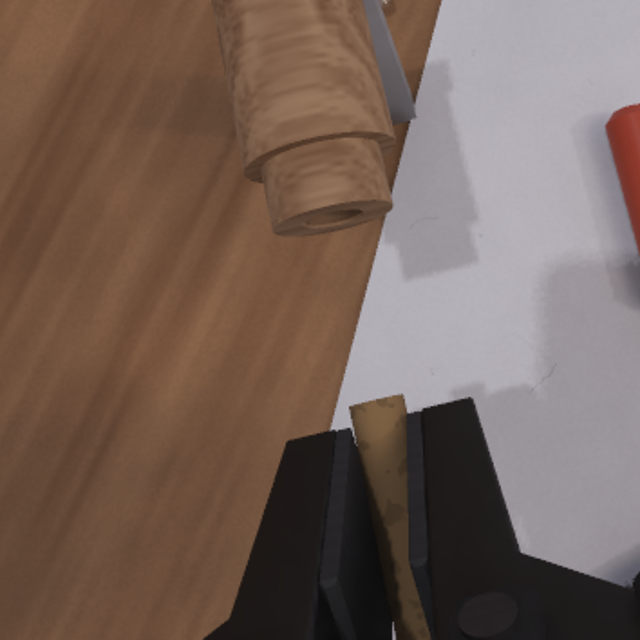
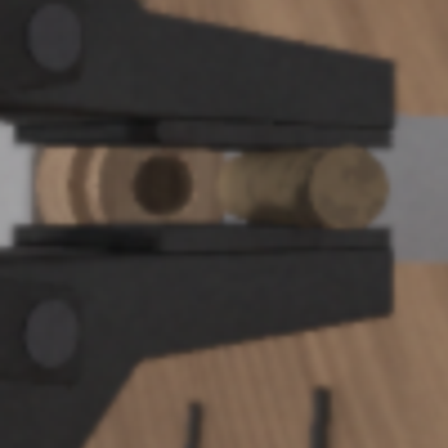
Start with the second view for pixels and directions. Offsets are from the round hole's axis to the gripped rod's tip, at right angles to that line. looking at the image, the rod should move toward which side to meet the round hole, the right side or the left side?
the left side
